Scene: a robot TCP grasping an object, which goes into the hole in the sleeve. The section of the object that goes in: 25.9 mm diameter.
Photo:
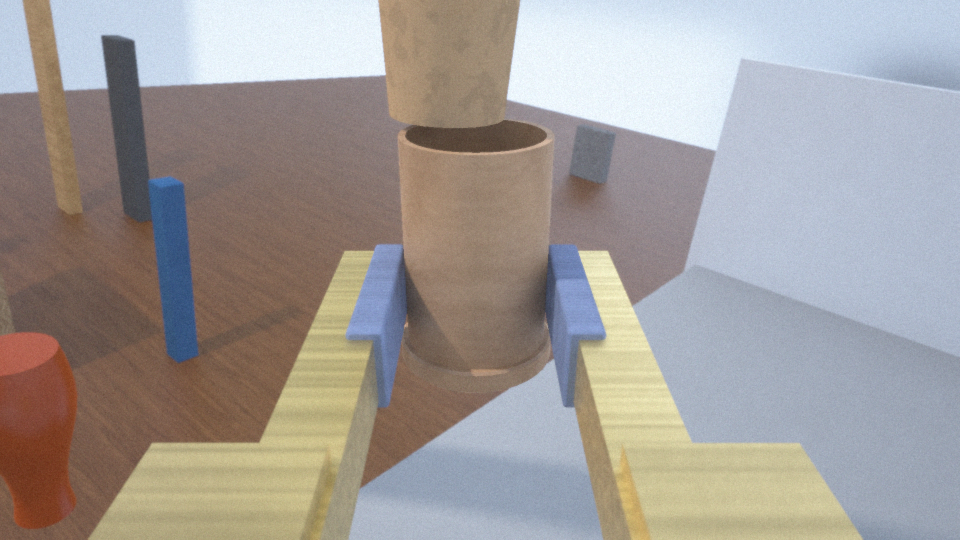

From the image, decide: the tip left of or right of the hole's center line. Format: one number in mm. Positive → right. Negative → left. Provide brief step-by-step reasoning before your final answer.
Tip at x=447, y=115, hole at x=476, y=133
Gap along the axis ≈ 1.6 mm
Pushed straight in, it lands at x=447, y=123
Its miss has a component of 28.5 px left
Scale that way ≈ 5.21 px/mm
Offset = 28.5 / 5.21 = 5.5 mm
Answer: -5.5
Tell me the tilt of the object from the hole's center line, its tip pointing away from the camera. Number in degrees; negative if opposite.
-1
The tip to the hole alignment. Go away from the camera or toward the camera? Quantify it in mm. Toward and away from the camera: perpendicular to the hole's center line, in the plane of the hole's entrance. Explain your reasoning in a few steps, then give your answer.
Tip at x=447, y=115, hole at x=476, y=133
Gap along the axis ≈ 1.6 mm
Pushed straight in, it lands at x=447, y=123
Its miss has a component of 10.5 px away from the camera
Scale that way ≈ 1.21 px/mm
Offset = 10.5 / 1.21 = 8.7 mm
Answer: Toward, 8.7 mm
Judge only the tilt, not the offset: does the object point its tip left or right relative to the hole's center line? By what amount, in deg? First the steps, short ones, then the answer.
Tip at x=447, y=115
20 mm back along its center line: x=449, y=5
If it were straight, that would be at x=445, y=5
The difference has a component of 4.2 px right
At about 5.45 px/mm, that's 4.2 / 5.45 = 0.8 mm
Its rear end leans asin(0.8 / 20) = 2° that way, so its tip points left
Answer: Left, 2 deg
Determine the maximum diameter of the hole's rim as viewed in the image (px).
142 px
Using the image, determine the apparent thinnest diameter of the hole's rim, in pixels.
34 px
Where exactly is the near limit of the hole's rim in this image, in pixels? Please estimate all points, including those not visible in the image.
x=477, y=152
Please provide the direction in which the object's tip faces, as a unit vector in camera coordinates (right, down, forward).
[-0.04, 0.91, 0.42]
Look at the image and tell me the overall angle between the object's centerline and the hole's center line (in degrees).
2 deg
